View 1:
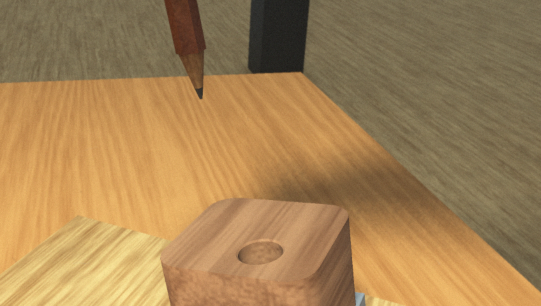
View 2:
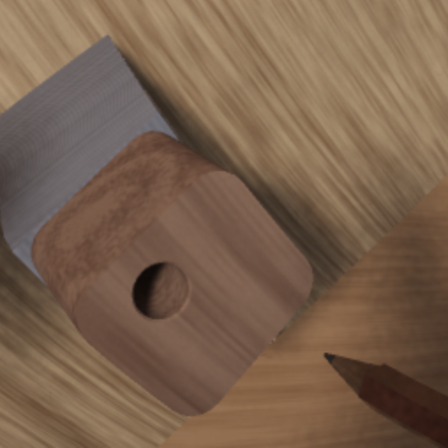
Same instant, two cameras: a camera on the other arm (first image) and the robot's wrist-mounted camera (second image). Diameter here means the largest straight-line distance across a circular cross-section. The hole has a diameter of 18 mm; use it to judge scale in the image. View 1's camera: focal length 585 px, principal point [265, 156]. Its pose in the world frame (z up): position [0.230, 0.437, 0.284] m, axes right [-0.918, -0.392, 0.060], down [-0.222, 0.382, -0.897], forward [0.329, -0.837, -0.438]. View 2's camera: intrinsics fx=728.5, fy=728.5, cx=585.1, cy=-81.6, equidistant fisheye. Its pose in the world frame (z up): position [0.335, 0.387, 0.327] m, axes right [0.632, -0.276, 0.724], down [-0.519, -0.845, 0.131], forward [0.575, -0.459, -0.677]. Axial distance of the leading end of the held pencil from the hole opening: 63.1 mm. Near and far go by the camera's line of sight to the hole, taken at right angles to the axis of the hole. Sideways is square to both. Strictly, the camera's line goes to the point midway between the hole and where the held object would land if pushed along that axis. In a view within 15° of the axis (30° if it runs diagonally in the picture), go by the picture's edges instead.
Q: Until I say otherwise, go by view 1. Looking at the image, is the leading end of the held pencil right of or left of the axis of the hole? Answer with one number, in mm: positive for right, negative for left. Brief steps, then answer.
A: Leading end at [201, 98], hole at [260, 251]
Gap along the axis ≈ 63.1 mm
Pushed straight in, it lands at [226, 249]
Its miss has a component of 32.6 px left
Scale that way ≈ 2.52 px/mm
Offset = 32.6 / 2.52 = 12.9 mm
So: -12.9
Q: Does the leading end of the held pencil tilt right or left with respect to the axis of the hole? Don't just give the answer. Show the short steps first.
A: Leading end at [201, 98]
30 mm back along its center line: [183, 15]
If it were straight, that would be at [186, 15]
The difference has a component of 3.0 px left
At about 2.92 px/mm, that's 3.0 / 2.92 = 1.0 mm
Its tail end leans asin(1.0 / 30) = 2° that way, so its leading end points right
So: right
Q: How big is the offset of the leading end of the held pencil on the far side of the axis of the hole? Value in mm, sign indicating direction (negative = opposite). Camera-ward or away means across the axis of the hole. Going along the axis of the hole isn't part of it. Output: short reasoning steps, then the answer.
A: View 1: leading end at [201, 98], hole at [260, 251]
View 2: leading end at [325, 354], hole at [162, 292]
Let g be the gap along the axis, d the offset away from view 1's camera, and s the offset to the right in view 1
s ≈ -12.9 mm
In view 1 it looks 57.2 mm out along the axis: 0.86 g + 0.51 d + 0.02 s = 57.2
In view 2 it looks -14.2 mm across the axis (down is positive): -0.5 d + 0.87 s = -14.2
Solving: g = 63.3 mm, d = 6.0 mm
So: 6.0
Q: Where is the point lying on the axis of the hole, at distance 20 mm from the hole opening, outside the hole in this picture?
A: [253, 206]
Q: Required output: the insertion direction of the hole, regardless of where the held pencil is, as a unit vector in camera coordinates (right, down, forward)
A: [0.12, 0.92, 0.36]
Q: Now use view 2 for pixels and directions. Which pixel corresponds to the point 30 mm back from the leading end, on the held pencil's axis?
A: [420, 409]
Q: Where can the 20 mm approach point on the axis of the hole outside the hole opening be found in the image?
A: [195, 323]
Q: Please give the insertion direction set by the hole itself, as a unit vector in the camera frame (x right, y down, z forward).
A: [-0.84, -0.03, 0.55]
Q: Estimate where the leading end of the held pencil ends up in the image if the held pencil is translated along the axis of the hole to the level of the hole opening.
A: [191, 255]
